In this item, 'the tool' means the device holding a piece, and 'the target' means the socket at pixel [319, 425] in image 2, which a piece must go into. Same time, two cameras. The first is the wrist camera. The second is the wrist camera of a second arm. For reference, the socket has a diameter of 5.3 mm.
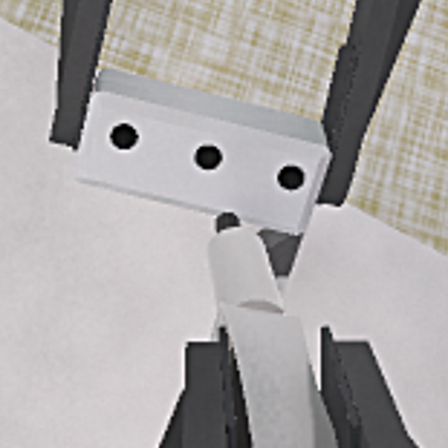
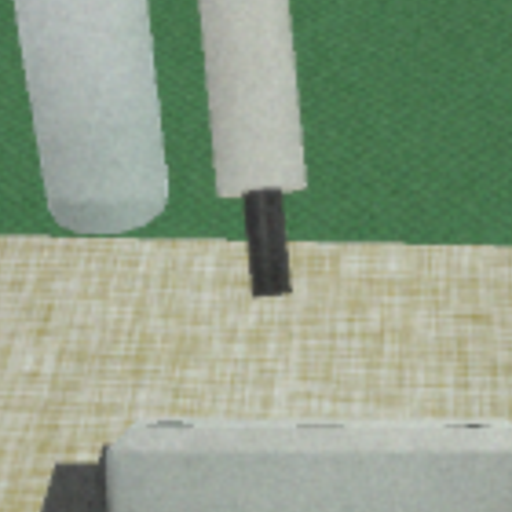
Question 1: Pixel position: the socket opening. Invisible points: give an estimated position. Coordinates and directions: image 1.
(208, 157)
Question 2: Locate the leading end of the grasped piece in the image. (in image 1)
(227, 222)
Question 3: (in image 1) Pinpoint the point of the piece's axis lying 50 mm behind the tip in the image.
(268, 379)
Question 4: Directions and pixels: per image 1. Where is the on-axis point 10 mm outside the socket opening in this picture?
(208, 177)
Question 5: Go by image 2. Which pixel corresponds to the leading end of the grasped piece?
(272, 295)
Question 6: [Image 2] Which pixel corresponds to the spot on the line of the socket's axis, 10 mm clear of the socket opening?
(318, 332)
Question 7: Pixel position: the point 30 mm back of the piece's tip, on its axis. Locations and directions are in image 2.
(247, 35)
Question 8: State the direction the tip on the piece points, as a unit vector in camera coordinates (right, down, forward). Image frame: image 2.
[0.09, 0.99, -0.07]
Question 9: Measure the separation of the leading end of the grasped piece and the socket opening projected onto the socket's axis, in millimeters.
14.1 mm
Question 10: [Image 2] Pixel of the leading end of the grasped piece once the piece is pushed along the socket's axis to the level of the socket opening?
(272, 421)
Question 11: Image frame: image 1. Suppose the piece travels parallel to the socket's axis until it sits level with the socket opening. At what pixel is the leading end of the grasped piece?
(225, 192)
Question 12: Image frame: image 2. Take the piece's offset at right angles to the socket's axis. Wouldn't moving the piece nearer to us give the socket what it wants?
Yes
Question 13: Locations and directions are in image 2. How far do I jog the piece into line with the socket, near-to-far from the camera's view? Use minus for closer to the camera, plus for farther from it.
-5.9 mm
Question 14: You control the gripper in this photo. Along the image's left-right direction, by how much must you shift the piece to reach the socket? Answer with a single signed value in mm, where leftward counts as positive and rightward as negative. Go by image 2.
-5.2 mm
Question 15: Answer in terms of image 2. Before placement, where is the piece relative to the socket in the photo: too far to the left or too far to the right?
It's too far to the left.
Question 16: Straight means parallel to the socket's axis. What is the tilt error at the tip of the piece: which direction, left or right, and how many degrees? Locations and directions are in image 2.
Right, 5.4°
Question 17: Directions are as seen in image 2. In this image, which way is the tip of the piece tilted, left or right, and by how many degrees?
Right, 5.4 degrees
